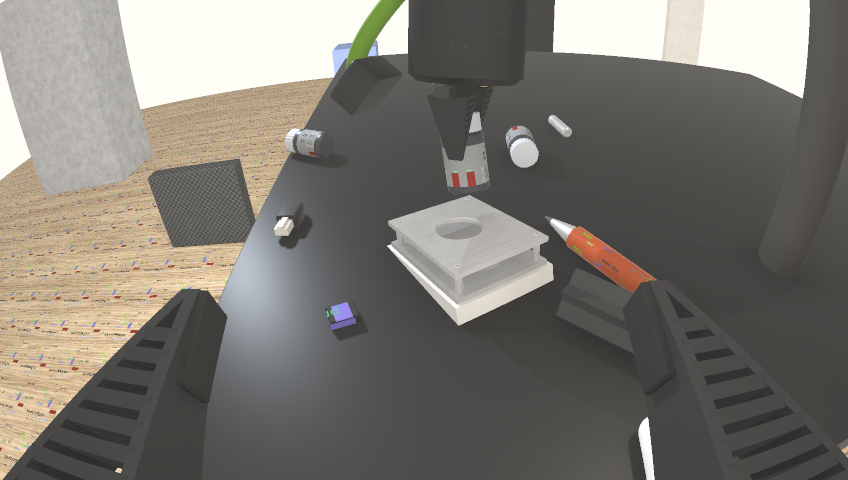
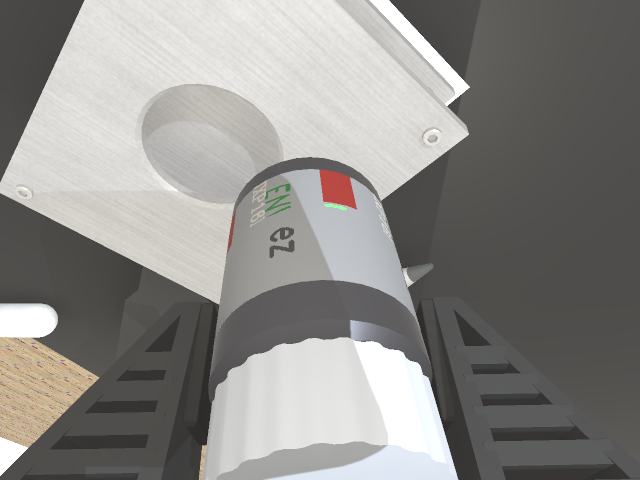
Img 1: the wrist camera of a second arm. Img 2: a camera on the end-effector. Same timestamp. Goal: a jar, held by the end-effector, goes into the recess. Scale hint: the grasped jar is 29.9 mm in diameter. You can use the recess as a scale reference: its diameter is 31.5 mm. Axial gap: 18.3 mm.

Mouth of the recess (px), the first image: [459, 227]
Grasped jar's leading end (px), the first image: [469, 190]
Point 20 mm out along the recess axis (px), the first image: [457, 200]
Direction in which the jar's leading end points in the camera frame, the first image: [0.16, 0.93, 0.34]
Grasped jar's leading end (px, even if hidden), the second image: [308, 218]
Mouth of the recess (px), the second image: [210, 153]
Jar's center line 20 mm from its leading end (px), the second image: [313, 288]
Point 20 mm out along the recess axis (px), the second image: [188, 212]
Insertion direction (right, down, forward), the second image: [0.05, -0.72, 0.70]
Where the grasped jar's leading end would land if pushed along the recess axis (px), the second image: [313, 165]
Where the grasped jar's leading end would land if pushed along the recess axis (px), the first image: [470, 213]

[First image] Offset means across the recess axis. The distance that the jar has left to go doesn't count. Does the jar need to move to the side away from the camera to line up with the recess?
No

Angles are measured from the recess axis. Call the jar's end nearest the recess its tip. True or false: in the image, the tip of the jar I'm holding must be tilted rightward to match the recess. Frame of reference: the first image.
False

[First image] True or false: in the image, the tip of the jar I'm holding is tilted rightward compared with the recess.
True

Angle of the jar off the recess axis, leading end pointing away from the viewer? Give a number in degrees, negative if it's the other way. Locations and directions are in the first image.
-7.9

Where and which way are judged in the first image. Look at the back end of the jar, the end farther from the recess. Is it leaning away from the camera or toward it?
Away

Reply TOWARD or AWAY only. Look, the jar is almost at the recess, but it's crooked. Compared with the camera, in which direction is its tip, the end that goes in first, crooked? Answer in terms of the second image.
AWAY

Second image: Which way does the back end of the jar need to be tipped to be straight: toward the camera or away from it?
The back end needs to be tipped away from the camera.
